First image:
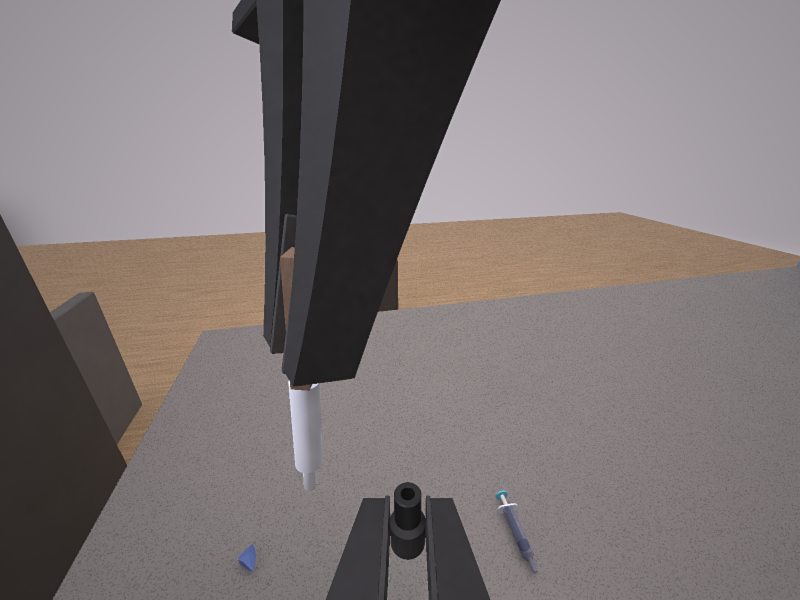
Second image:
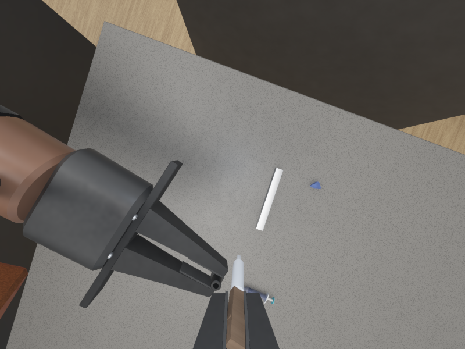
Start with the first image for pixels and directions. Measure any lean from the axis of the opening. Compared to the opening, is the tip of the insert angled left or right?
Left.
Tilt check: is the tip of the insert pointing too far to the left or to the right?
left
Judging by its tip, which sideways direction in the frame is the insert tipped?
Left
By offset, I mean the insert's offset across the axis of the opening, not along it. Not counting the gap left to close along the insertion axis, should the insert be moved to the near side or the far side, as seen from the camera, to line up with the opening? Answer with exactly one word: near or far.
near
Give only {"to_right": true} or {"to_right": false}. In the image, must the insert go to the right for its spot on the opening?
{"to_right": true}
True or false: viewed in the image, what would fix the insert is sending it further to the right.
True
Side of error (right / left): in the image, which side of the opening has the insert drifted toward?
Left
